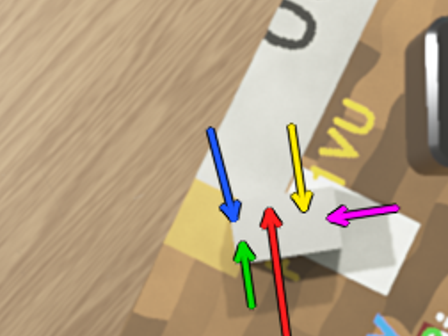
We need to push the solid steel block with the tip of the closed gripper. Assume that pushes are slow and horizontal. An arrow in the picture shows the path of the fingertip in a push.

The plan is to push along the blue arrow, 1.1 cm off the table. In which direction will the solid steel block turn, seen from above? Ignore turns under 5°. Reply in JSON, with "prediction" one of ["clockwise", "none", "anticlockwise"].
{"prediction": "anticlockwise"}
